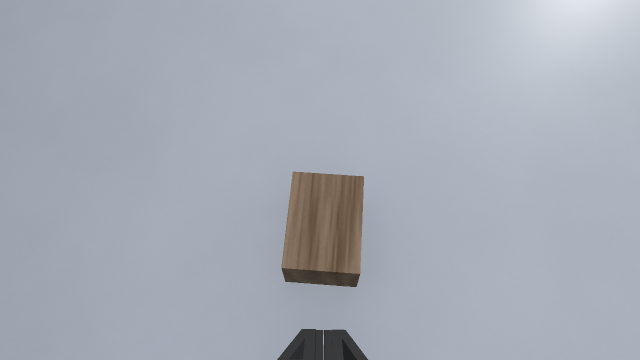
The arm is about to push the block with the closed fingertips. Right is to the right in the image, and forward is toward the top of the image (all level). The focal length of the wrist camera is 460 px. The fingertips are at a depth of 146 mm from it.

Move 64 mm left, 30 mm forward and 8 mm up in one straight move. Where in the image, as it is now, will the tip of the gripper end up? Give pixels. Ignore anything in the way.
(128, 243)

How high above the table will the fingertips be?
15 mm

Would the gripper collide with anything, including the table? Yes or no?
No
